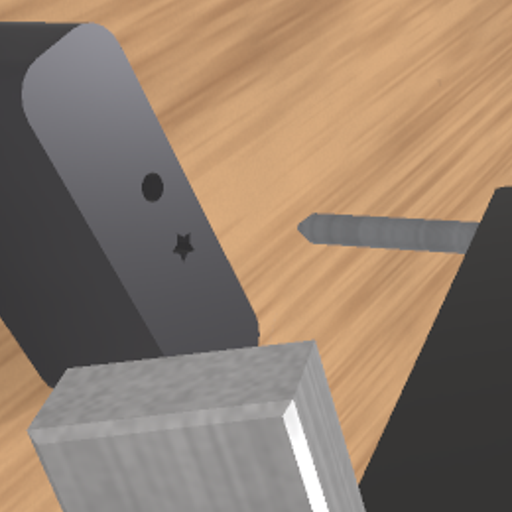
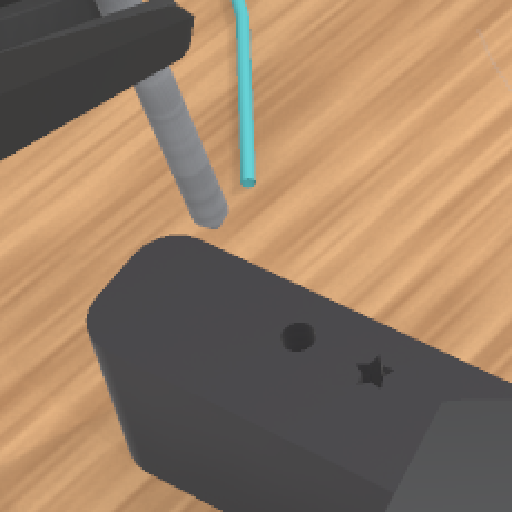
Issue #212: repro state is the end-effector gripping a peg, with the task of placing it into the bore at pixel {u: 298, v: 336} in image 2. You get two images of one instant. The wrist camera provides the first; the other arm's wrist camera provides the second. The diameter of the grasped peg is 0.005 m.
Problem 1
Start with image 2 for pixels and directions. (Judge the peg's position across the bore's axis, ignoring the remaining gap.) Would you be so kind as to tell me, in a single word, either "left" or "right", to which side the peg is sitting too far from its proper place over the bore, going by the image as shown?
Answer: left
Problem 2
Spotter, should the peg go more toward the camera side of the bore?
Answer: No
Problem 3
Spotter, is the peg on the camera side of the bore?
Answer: Yes
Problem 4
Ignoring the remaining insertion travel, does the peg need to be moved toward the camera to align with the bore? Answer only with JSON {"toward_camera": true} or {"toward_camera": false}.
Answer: {"toward_camera": false}
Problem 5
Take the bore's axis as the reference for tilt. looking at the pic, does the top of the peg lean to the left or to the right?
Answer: left
